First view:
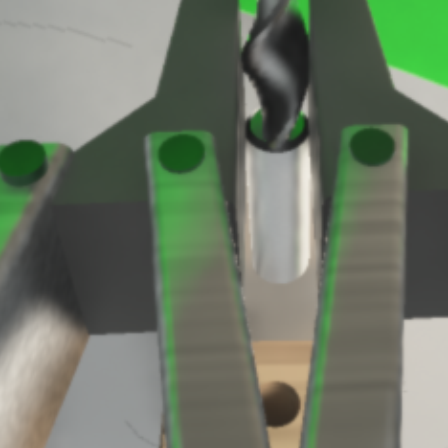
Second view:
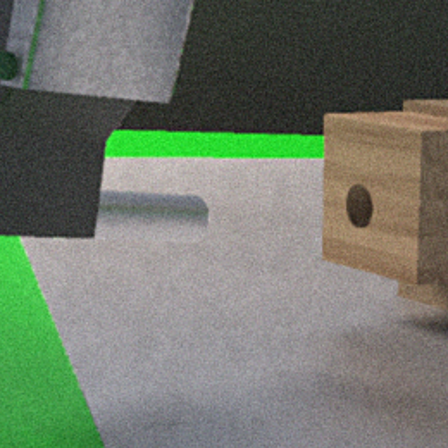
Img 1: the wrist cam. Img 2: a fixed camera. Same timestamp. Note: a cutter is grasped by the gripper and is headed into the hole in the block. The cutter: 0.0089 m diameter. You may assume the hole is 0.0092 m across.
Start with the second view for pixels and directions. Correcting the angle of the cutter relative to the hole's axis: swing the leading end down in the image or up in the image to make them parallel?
up
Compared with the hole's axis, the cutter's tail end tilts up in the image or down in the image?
up
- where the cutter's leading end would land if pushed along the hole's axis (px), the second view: [363, 206]
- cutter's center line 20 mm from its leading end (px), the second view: [109, 215]
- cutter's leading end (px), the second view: [198, 218]
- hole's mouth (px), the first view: [275, 403]
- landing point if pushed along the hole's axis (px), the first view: [268, 404]
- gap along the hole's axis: 0.0394 m
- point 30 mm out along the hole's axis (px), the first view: [285, 299]
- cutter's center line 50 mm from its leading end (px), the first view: [274, 28]
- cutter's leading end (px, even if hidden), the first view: [280, 261]
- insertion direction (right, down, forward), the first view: [-0.10, 0.81, 0.58]
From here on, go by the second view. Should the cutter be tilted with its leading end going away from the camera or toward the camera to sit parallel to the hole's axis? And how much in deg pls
toward, 5°
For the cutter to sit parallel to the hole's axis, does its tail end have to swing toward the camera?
no
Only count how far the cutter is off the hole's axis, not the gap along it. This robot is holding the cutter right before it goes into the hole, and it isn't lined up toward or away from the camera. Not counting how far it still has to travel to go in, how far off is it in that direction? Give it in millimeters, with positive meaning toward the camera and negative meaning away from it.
+1.3 mm
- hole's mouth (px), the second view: [359, 206]
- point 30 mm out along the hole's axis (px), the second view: [236, 215]
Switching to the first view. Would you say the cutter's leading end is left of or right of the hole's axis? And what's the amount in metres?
left, 0.0013 m
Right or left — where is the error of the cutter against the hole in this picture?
Left
